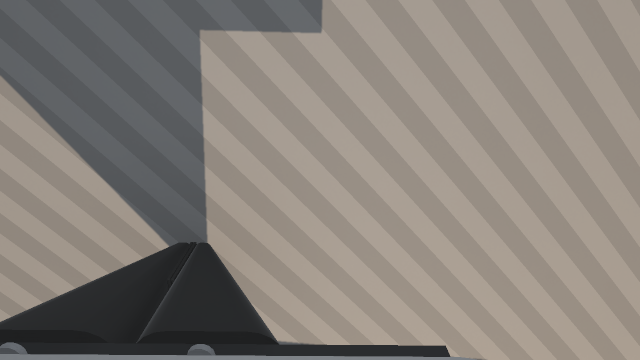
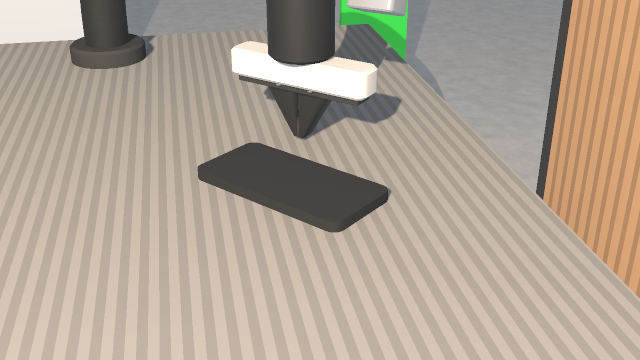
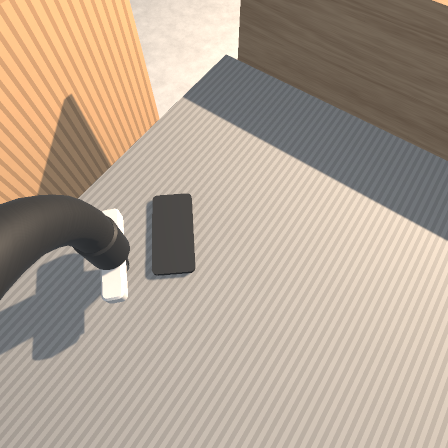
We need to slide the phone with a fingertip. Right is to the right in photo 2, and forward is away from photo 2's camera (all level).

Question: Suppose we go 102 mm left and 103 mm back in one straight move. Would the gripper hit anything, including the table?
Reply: Yes.
